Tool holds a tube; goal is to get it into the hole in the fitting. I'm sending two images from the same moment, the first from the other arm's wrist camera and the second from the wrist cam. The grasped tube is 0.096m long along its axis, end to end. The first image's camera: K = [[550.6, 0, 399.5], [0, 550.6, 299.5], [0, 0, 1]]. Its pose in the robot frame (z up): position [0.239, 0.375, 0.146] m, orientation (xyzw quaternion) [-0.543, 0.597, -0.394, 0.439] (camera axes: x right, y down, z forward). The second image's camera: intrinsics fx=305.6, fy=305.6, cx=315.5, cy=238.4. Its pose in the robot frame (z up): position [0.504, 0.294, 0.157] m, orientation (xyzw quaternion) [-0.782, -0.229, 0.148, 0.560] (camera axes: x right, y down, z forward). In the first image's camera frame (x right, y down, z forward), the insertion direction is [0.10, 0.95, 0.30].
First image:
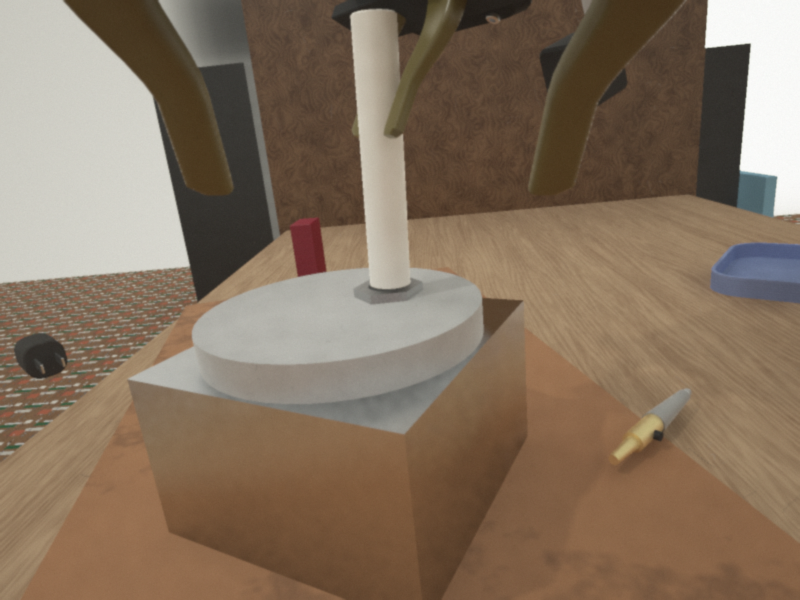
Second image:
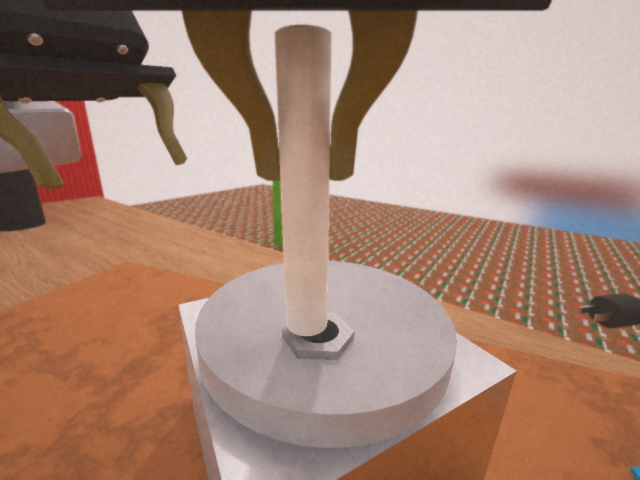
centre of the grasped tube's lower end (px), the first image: (390, 283)
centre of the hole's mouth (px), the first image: (387, 284)
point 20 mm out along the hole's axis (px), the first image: (382, 236)
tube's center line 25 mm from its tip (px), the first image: (386, 220)
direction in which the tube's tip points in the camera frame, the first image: [0.05, 0.95, 0.31]
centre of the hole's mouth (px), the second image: (318, 329)
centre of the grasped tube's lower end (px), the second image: (306, 322)
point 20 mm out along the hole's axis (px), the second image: (319, 283)
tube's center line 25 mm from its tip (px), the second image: (306, 265)
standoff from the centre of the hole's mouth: 2.0 mm
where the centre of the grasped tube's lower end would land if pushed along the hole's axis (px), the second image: (306, 327)
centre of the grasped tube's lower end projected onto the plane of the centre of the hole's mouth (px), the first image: (390, 287)

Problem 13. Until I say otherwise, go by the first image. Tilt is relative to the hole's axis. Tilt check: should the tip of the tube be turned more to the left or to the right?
right

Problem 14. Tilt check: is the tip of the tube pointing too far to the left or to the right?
left

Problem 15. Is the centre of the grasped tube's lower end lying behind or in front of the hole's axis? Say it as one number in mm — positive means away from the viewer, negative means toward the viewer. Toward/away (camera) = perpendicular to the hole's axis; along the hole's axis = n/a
-4.5

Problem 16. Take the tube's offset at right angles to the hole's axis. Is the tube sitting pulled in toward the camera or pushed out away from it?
Pulled in toward the camera, 4.5 mm.

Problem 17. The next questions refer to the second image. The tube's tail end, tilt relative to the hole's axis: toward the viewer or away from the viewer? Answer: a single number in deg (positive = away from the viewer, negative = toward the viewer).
-2

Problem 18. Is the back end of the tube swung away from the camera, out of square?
No

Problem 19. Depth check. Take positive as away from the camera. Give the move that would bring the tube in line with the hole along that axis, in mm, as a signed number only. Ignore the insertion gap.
-1.4

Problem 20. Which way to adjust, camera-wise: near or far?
Near.
